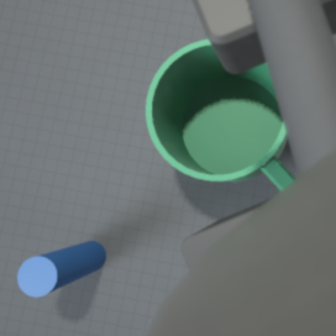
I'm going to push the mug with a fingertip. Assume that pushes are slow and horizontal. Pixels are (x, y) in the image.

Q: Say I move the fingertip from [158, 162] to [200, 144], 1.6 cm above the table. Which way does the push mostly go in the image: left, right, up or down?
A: right

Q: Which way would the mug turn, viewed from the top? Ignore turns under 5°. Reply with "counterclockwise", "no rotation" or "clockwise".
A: no rotation
